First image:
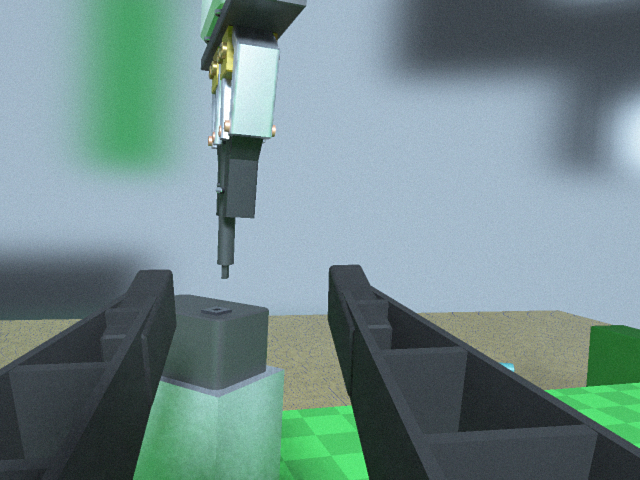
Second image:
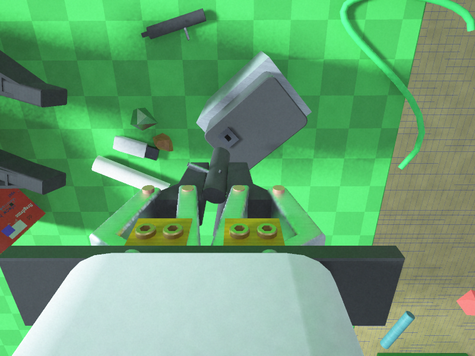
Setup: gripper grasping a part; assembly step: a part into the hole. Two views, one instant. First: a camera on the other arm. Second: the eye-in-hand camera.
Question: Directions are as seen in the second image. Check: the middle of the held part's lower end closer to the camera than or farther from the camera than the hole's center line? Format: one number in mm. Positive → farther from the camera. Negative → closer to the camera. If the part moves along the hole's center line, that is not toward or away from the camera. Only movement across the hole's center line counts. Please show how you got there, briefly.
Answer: The second image: leading end at (222, 149), hole at (228, 138)
The first image: leading end at (225, 278), hole at (216, 309)
Let g be the gap along the axis, d the offset away from the second image's camera, and s the offset to the right in the second image
s ≈ -2.5 mm
In the second image it looks 6.9 mm out along the axis: 0.3 g + 0.95 d + 0.02 s = 6.9
In the first image it looks 13.0 mm out along the axis: 0.98 g + 0.2 s = 13.0
Solving: g = 13.8 mm, d = 3.0 mm
Final answer: 3.0
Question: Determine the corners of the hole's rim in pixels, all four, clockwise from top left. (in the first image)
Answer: (211, 309), (217, 308), (222, 309), (216, 310)
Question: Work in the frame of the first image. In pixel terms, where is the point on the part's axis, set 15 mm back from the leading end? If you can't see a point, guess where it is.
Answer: (226, 242)
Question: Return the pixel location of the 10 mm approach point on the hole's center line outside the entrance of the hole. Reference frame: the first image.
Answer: (217, 286)
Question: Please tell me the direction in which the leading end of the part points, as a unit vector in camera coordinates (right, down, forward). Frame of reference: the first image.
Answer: [-0.04, 1.00, 0.06]
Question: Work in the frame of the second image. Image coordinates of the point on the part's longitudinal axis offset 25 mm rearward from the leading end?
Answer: (219, 166)
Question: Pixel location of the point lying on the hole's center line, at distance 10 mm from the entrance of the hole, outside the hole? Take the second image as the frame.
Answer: (227, 143)
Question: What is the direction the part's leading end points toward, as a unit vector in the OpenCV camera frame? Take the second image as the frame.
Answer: [0.01, -0.41, 0.91]
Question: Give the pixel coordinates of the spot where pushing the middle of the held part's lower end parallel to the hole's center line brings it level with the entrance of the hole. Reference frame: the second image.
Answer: (223, 142)
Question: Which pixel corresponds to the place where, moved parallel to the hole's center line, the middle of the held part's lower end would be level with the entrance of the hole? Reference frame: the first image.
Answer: (223, 310)
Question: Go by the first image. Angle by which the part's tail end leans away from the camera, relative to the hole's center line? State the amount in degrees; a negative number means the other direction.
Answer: 0
